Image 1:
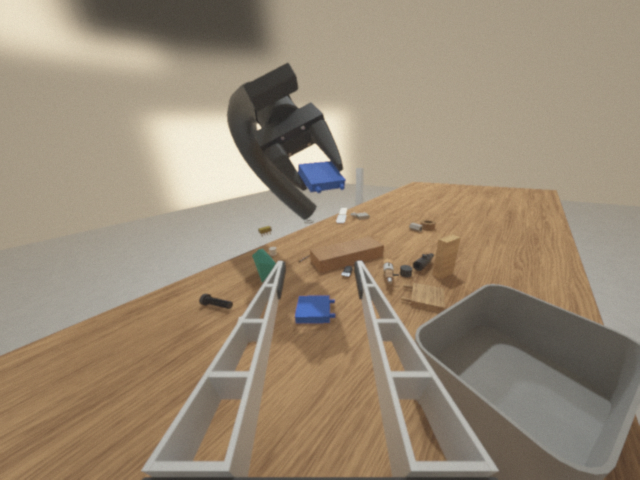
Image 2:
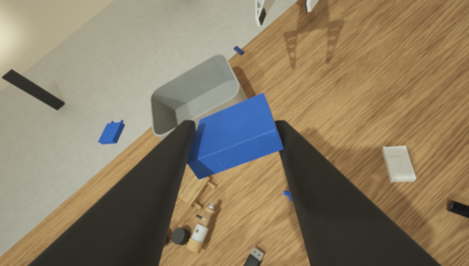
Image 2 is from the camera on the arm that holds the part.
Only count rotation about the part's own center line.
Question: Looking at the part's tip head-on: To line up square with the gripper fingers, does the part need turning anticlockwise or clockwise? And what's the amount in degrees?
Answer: Anticlockwise, 24 degrees

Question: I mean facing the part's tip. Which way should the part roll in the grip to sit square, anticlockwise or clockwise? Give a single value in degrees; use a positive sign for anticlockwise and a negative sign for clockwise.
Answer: 24
